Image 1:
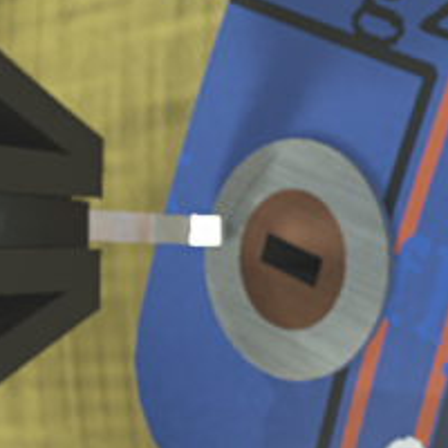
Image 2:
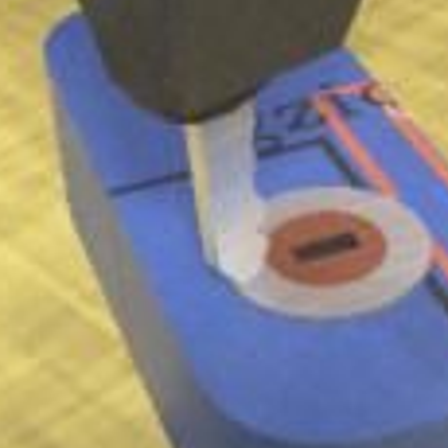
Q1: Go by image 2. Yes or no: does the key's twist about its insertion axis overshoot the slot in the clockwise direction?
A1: No

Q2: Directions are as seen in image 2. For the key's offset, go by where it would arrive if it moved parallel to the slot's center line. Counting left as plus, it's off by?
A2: 8.3 mm

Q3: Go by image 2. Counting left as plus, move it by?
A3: -8.3 mm

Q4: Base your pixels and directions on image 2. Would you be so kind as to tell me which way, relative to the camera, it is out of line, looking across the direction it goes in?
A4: Toward the camera

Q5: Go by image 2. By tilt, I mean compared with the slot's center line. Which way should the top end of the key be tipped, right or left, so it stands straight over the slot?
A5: It should be tipped right.

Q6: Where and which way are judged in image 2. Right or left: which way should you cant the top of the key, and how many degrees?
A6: Right, 2 degrees

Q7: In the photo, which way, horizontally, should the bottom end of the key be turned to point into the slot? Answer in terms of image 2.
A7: Left
